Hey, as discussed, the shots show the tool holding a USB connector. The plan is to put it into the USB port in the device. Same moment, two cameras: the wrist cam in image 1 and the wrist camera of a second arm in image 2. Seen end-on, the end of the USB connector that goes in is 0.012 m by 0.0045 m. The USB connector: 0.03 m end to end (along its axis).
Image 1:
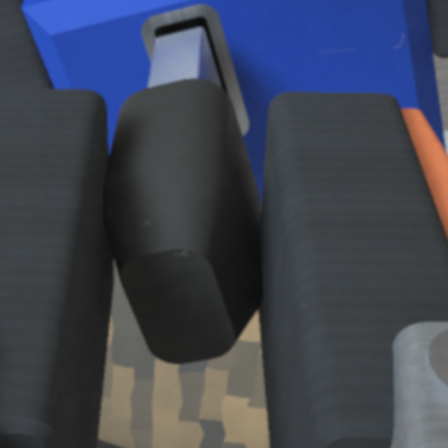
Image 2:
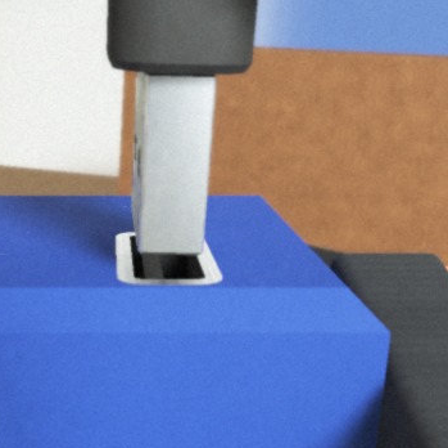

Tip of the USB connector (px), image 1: (197, 89)
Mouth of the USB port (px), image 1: (196, 79)
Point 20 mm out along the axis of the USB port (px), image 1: (196, 210)
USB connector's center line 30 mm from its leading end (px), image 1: (178, 307)
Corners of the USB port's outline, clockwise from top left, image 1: (152, 28), (205, 14), (238, 128), (189, 139)
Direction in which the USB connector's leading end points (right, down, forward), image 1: [0.05, -0.56, 0.83]
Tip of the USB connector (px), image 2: (163, 231)
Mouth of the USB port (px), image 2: (164, 255)
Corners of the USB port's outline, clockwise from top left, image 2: (129, 235), (188, 235), (206, 279), (133, 279)
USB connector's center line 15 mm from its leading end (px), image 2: (175, 18)
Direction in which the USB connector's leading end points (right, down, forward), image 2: [-0.03, 0.93, 0.37]
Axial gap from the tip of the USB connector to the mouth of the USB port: 2 mm
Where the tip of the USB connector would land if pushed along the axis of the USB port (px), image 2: (163, 256)
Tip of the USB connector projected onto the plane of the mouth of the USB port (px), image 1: (197, 78)
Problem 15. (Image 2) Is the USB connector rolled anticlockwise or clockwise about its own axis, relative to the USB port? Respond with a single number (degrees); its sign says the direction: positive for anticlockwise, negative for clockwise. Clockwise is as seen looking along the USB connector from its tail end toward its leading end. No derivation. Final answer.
1
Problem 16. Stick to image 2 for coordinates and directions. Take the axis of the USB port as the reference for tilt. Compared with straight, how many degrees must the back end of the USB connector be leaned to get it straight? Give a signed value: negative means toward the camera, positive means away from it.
+3°
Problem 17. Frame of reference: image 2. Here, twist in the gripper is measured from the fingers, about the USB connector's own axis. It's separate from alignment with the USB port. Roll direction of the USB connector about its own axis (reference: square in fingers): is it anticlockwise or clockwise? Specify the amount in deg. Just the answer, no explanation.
Anticlockwise, 17 degrees
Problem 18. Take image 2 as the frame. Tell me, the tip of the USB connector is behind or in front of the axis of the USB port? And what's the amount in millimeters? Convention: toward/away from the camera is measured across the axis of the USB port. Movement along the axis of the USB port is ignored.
0 mm
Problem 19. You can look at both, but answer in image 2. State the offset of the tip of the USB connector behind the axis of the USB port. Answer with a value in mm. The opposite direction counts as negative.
0
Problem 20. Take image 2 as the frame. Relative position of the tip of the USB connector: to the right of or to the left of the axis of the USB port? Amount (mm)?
0 mm
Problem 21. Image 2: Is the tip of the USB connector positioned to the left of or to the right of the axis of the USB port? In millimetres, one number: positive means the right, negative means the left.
0
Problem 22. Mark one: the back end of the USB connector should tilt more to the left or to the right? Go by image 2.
left
